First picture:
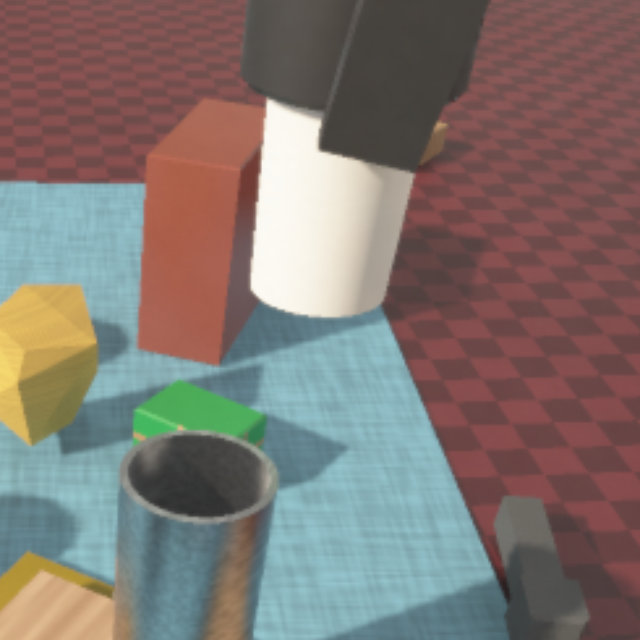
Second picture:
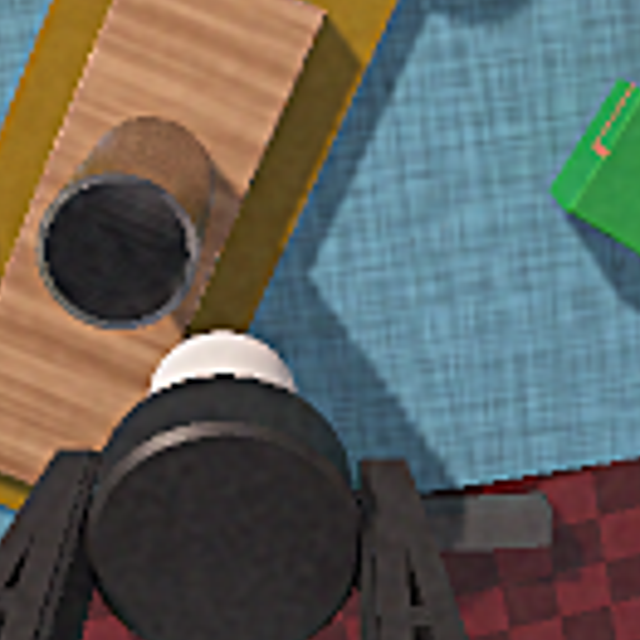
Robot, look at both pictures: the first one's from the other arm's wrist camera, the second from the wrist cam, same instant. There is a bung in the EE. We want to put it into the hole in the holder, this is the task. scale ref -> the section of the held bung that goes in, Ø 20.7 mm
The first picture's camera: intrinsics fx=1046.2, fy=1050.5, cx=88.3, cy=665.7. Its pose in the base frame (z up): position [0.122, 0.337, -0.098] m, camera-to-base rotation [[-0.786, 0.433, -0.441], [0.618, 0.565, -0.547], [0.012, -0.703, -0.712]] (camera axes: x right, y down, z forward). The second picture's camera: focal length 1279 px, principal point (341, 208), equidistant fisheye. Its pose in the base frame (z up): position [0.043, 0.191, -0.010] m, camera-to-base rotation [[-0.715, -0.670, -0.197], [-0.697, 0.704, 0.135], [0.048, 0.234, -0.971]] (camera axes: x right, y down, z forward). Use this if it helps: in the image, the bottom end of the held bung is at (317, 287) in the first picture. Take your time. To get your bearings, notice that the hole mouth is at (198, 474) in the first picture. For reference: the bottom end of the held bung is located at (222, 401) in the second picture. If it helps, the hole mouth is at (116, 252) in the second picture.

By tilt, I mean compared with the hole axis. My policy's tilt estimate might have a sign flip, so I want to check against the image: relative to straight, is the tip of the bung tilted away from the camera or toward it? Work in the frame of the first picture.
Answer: The tip is tilted toward the camera.
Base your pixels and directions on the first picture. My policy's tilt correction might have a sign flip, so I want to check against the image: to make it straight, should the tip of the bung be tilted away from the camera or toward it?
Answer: The tip should be tilted away from the camera.
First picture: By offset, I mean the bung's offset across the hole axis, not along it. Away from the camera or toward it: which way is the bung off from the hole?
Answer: away
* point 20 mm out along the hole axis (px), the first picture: (211, 353)
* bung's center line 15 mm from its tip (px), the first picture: (335, 180)
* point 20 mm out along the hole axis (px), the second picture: (98, 293)
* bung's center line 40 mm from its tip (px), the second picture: (225, 543)
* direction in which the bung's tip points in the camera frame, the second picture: [-0.09, -0.23, 0.97]
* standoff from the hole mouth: 22.9 mm
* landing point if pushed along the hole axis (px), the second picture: (229, 343)
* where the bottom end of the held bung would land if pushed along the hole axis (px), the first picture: (293, 423)
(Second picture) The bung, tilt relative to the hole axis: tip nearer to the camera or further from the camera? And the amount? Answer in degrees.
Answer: further, 1 degree
